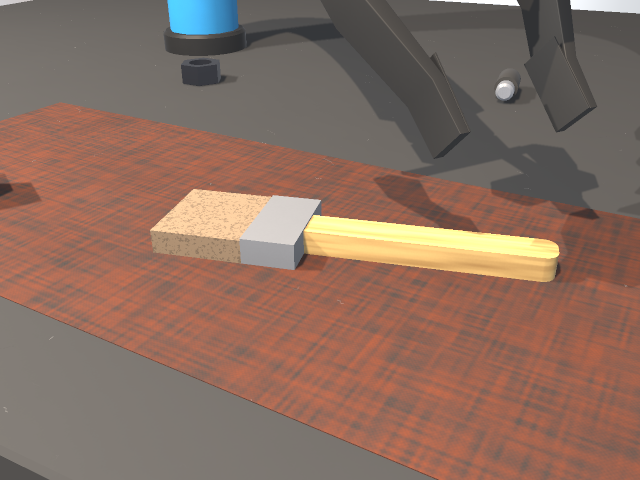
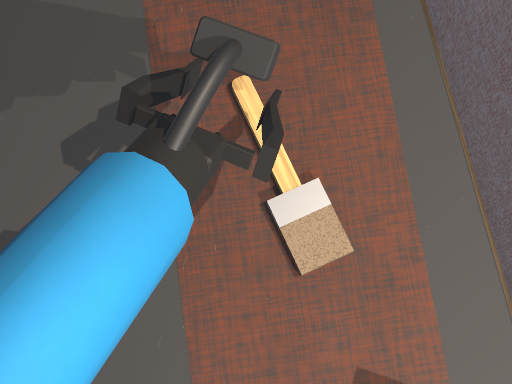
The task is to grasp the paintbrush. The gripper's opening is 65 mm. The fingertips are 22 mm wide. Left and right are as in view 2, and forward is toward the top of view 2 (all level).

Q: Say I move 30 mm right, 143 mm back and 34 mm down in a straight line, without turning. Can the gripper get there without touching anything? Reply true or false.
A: true
